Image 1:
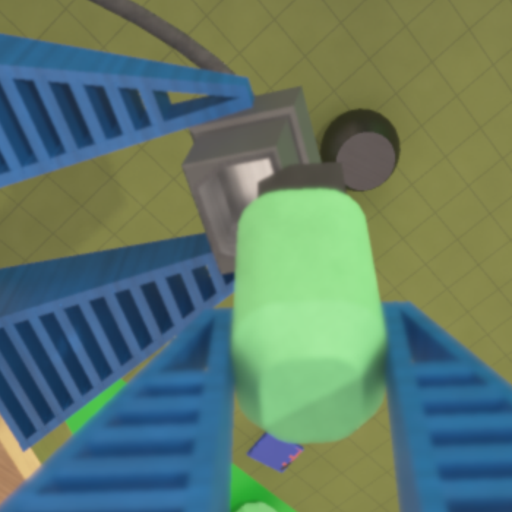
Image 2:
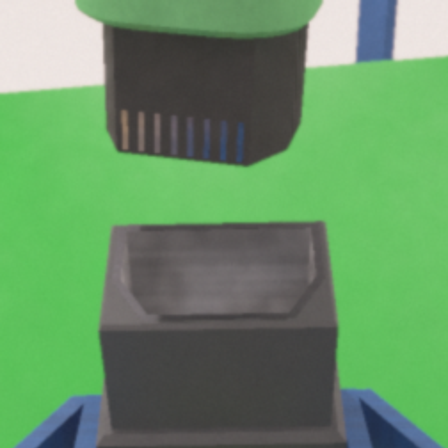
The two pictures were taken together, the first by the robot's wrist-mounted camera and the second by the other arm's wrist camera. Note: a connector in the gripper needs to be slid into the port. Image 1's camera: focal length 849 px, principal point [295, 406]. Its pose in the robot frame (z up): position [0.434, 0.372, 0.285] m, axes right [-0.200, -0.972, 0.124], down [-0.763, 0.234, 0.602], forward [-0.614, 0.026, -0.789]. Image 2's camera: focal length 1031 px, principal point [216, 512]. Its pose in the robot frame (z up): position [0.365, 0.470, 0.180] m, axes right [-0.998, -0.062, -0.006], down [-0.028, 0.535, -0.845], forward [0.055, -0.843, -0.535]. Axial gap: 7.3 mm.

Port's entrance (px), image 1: [246, 215]
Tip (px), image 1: [300, 215]
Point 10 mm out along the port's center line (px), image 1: [234, 243]
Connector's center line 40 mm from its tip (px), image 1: [309, 368]
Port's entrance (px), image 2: [218, 269]
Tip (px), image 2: [198, 137]
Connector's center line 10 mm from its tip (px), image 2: [201, 26]
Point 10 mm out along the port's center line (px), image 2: [215, 173]
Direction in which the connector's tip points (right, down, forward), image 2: [-0.03, 0.78, 0.63]
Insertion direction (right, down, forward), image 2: [0.02, 0.67, 0.74]
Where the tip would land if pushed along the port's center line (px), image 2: [201, 204]
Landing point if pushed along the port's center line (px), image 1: [306, 194]

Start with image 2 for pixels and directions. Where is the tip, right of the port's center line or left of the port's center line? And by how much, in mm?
Left, 1.4 mm

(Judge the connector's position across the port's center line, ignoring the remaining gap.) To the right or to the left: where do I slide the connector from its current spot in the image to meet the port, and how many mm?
To the right, 1.4 mm

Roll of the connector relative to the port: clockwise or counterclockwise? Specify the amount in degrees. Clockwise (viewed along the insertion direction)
Clockwise, 13 degrees

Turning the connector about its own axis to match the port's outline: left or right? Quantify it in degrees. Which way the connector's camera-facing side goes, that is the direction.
Right, 13 degrees

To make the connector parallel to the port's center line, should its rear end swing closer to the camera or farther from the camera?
Closer

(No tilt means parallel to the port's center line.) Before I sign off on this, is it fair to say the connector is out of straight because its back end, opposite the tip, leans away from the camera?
Yes

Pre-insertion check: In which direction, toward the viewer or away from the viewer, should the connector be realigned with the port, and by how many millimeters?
Toward the viewer, 11.4 mm

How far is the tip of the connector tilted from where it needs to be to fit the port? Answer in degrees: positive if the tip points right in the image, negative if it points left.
-3°

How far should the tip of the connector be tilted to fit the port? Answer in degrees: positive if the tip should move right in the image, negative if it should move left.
+3°
